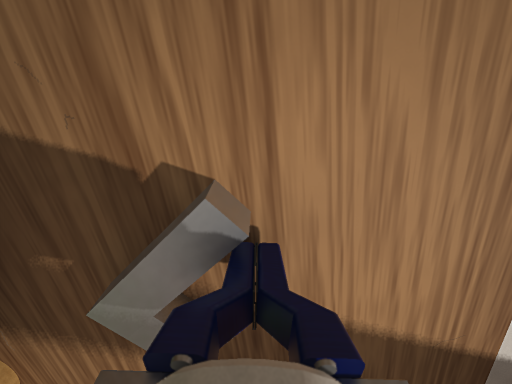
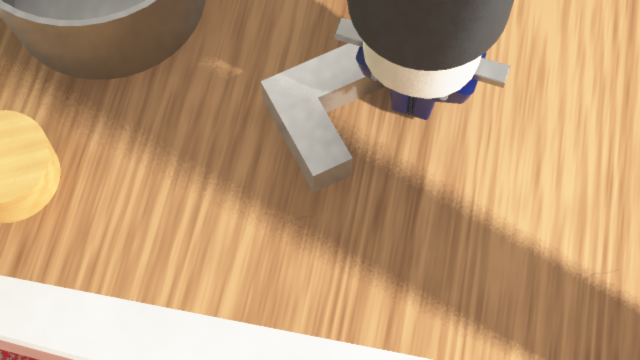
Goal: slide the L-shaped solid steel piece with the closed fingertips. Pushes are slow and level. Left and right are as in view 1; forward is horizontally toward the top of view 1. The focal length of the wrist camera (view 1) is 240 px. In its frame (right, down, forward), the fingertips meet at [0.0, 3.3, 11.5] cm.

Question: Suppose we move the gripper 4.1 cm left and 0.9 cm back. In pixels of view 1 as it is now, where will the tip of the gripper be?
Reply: [172, 273]

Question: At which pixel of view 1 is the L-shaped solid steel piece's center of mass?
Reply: [172, 286]

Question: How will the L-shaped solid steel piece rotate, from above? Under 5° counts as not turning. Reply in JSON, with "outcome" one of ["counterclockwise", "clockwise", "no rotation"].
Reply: {"outcome": "counterclockwise"}

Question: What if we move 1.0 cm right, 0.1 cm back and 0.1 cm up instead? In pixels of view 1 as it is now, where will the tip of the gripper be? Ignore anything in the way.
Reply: [276, 264]

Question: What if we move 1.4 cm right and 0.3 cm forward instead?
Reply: [285, 255]

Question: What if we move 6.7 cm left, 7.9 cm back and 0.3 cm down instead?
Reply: [147, 358]
